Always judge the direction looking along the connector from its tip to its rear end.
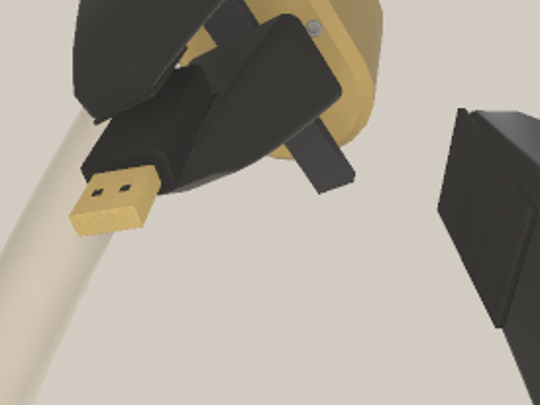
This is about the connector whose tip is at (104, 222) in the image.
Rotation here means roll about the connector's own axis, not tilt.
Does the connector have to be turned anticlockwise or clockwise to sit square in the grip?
Anticlockwise
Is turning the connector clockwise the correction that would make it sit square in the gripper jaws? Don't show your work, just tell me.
No
